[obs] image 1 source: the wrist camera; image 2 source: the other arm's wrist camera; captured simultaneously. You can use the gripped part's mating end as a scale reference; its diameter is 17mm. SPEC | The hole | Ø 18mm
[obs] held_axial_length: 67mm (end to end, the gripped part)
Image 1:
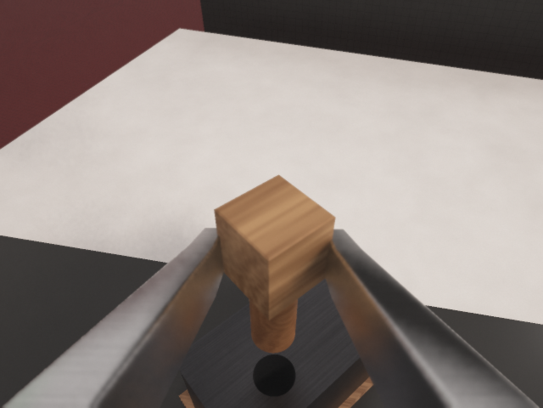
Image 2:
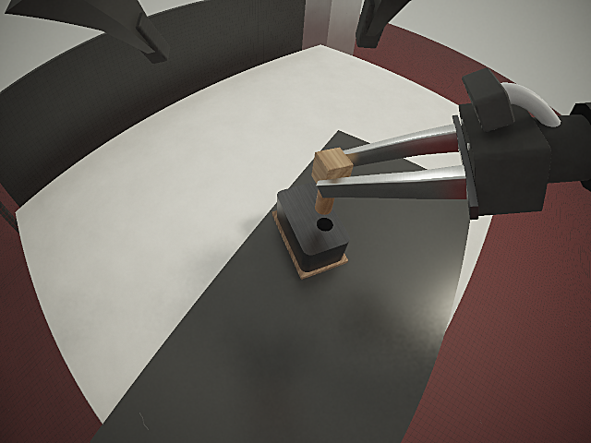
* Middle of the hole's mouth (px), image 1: (274,374)
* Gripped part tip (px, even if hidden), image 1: (273,334)
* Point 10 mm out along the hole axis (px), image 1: (273,363)
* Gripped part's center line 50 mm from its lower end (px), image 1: (273,251)
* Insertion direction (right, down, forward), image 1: [0.03, 0.73, 0.69]
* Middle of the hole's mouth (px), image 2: (324,224)
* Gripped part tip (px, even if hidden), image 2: (323,209)
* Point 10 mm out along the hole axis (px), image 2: (326,218)
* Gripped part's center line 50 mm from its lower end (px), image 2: (331,172)
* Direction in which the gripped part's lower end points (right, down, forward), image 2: [-0.07, 0.62, 0.78]
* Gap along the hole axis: 23 mm
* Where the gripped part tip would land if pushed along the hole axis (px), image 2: (320,222)
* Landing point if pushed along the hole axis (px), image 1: (274,362)

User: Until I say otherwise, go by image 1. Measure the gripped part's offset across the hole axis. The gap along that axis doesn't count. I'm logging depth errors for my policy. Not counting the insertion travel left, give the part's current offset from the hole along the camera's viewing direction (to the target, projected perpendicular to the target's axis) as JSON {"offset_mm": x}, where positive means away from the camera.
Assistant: {"offset_mm": 5}

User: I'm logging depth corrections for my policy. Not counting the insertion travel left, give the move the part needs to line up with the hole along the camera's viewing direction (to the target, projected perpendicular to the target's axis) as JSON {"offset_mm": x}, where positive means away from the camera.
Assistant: {"offset_mm": -5}

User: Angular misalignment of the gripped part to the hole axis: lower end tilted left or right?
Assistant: Left

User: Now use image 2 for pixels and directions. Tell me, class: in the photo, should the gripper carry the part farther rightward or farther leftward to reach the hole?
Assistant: It should carry it farther rightward.

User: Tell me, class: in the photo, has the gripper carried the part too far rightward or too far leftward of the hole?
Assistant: It has carried it too far leftward.
